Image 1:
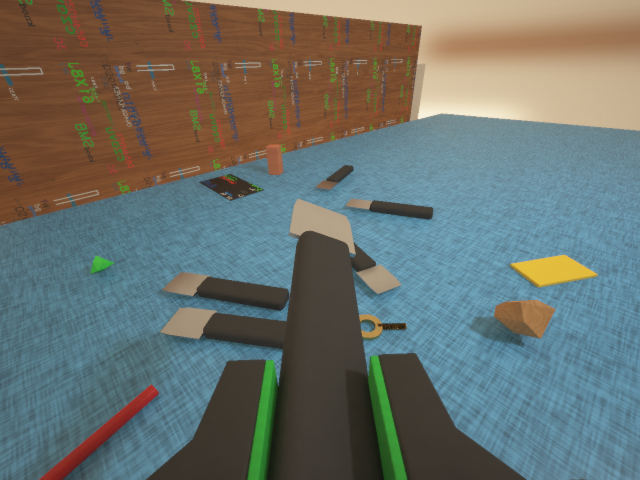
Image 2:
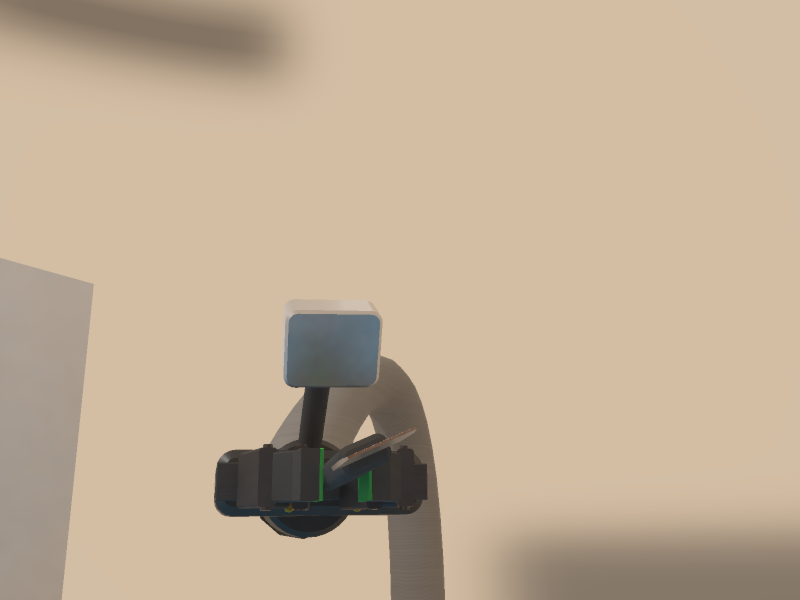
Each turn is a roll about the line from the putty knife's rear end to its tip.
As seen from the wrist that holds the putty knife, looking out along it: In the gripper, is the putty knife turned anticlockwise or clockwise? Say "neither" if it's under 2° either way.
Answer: Clockwise
